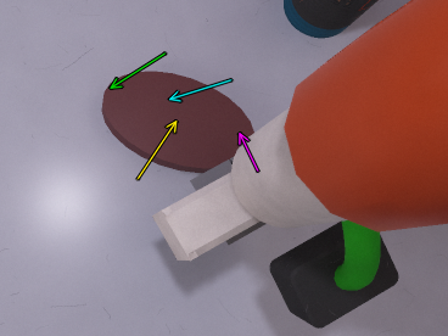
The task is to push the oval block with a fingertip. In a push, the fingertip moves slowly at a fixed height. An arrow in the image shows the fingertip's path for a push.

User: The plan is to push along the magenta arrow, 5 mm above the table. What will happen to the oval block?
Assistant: It slides, and turns counterclockwise by about 15° (seen from above).

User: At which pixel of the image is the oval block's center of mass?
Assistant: [175, 122]
